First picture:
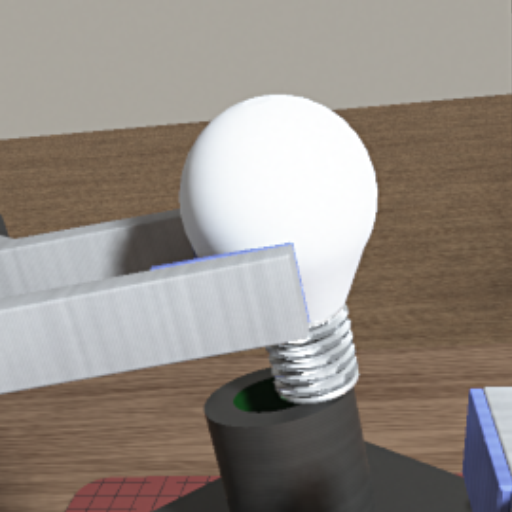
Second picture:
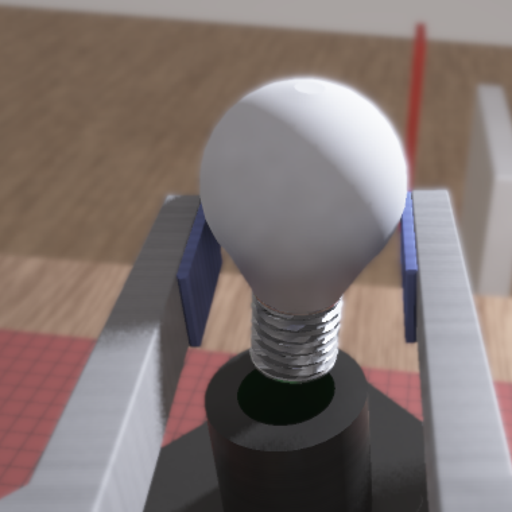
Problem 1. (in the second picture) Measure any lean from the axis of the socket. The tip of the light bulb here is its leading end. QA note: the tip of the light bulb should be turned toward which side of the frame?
Right
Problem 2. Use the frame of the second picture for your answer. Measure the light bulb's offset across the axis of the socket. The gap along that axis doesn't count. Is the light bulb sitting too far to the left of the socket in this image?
No
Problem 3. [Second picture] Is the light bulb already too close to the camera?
No
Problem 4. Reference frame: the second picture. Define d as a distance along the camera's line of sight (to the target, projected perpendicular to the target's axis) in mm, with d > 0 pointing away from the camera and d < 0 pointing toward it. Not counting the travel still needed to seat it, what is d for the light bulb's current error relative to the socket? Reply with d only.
7
